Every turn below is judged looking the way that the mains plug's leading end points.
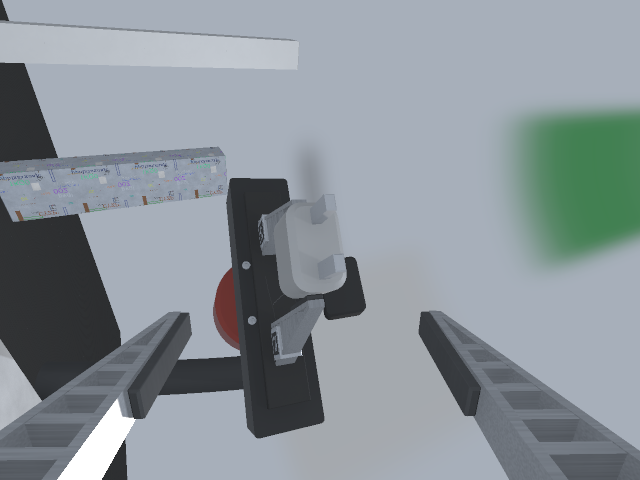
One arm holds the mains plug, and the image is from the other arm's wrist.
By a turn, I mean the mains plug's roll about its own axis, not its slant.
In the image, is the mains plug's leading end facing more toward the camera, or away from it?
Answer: Toward
